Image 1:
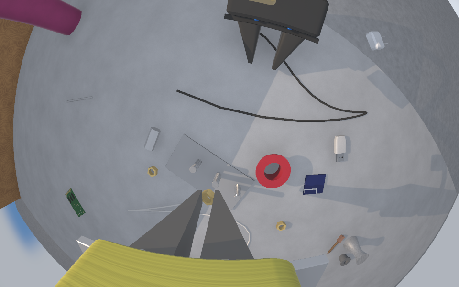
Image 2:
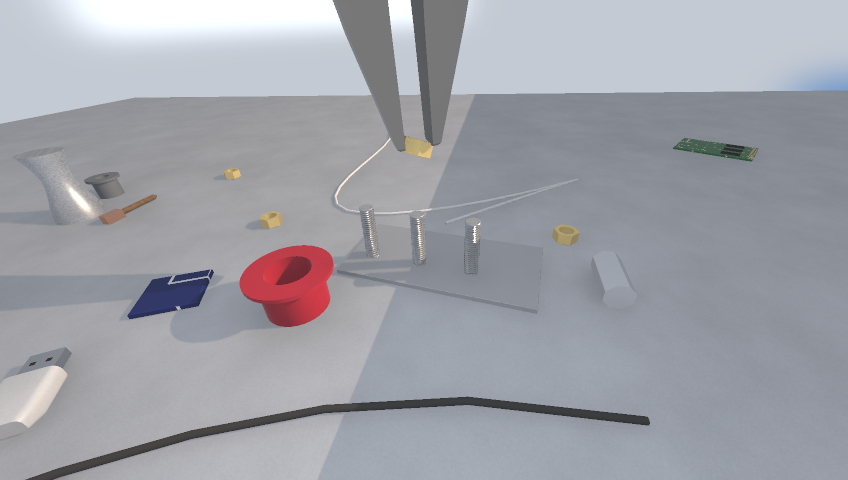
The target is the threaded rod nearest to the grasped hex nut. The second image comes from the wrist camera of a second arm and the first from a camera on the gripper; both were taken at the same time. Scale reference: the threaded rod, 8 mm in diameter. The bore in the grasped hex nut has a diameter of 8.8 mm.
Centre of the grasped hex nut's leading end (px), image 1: (210, 195)
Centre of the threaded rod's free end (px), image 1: (215, 184)
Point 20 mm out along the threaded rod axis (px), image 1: (212, 192)
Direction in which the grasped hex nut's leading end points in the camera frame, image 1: [0.40, -0.33, 0.85]
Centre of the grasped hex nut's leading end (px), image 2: (414, 154)
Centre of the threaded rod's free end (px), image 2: (416, 213)
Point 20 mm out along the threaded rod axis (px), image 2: (414, 177)
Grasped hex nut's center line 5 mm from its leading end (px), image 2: (417, 143)
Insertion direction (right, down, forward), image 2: [0.04, 0.84, 0.54]
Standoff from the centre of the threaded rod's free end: 32.2 mm
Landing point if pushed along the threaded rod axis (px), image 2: (418, 217)
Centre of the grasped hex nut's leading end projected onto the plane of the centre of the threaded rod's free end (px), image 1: (215, 181)
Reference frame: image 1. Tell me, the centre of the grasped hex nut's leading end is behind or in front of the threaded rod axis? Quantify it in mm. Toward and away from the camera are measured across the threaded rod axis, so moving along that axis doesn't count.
In front, 3.6 mm
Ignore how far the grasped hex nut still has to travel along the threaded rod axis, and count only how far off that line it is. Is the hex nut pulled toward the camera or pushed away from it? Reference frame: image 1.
pulled
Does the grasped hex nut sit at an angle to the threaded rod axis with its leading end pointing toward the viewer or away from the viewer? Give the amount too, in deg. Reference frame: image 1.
Toward, 16.6 deg
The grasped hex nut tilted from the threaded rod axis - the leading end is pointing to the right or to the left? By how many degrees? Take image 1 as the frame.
Right, 15.8 deg
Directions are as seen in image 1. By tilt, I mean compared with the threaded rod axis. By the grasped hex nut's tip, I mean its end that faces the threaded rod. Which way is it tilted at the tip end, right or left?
right
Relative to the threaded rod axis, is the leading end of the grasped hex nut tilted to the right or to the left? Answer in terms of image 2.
Left
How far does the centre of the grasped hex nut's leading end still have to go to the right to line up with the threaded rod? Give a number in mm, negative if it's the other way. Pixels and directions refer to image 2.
-0.6
